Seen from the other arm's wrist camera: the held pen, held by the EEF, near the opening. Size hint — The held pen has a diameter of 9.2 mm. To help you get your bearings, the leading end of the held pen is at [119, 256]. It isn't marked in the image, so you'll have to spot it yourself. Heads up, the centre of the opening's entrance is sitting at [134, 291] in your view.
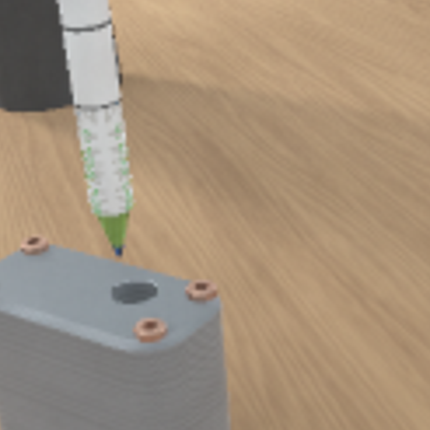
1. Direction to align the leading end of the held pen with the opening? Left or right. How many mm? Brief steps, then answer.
Leading end at [119, 256], opening at [134, 291]
Gap along the axis ≈ 7.1 mm
Pushed straight in, it lands at [123, 285]
Its miss has a component of 10.0 px left
Scale that way ≈ 4.55 px/mm
Offset = 10.0 / 4.55 = 2.2 mm
Answer: 2.2 mm right

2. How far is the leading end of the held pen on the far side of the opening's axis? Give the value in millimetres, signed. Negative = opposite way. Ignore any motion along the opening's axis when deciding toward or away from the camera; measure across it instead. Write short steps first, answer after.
Leading end at [119, 256], opening at [134, 291]
Gap along the axis ≈ 7.1 mm
Pushed straight in, it lands at [123, 285]
Its miss has a component of 7.0 px farther from the camera
Scale that way ≈ 2.17 px/mm
Offset = 7.0 / 2.17 = 3.2 mm
Answer: 3.2

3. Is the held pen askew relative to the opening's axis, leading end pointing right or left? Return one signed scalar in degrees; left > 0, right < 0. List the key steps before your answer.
Leading end at [119, 256]
30 mm back along its center line: [100, 121]
If it were straight, that would be at [100, 121]
The difference has a component of 0.0 px left
At about 5.02 px/mm, that's 0.0 / 5.02 = 0.0 mm
Its rear end leans asin(0.0 / 30) = 0° that way
Answer: 0

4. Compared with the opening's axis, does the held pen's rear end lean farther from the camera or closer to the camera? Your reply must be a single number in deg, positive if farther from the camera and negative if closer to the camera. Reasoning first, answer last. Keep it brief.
If it were straight, the held pen would be seen about 64° from end-on
It's seen about 64° from end-on
Its rear end leans 64 - 64 = 0°
Answer: 0
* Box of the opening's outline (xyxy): [110, 279, 157, 303]
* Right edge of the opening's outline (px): [157, 288]
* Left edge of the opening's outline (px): [110, 294]
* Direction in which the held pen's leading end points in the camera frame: [0.09, 0.80, 0.59]
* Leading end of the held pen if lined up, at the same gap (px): [130, 262]
